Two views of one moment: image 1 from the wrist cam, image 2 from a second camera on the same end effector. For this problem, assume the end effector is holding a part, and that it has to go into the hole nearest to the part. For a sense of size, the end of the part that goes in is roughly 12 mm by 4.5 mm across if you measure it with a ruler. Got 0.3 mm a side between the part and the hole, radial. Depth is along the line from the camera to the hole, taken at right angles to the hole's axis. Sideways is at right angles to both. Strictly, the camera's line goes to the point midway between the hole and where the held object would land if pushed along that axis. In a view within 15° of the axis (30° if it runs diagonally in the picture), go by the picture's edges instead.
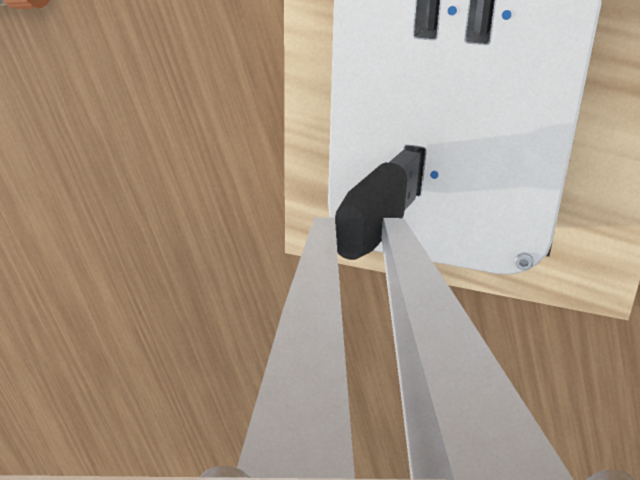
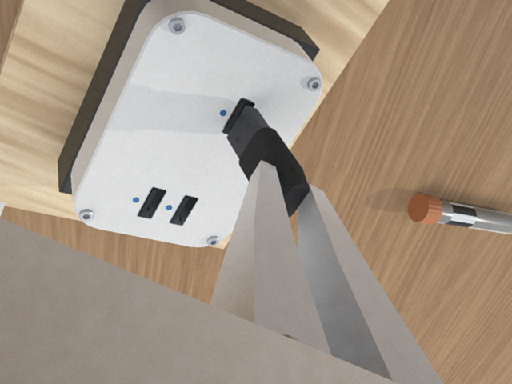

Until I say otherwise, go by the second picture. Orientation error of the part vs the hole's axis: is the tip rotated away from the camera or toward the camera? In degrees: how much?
5.5° toward
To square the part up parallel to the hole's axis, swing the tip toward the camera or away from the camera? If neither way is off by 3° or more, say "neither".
away
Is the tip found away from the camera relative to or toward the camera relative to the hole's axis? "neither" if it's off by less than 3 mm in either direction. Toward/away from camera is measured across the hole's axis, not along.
neither
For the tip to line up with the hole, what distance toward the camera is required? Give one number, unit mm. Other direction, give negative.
0.2
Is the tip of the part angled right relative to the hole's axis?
no
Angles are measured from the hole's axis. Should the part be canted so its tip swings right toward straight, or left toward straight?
Right
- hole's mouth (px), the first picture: (412, 171)
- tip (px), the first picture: (409, 174)
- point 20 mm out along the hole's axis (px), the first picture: (392, 203)
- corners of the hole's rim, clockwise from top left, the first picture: (404, 145), (425, 148), (420, 196), (400, 193)
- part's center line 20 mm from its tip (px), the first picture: (377, 205)
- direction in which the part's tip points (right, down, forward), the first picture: [0.45, -0.41, 0.79]
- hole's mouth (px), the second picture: (238, 118)
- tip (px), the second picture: (241, 123)
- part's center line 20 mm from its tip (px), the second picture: (268, 165)
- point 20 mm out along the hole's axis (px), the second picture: (257, 157)
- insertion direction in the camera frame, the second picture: [-0.29, -0.63, 0.72]
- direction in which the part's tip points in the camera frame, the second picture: [-0.38, -0.66, 0.65]
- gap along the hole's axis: 2.6 mm
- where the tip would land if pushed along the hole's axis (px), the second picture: (239, 118)
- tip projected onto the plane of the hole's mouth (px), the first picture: (411, 171)
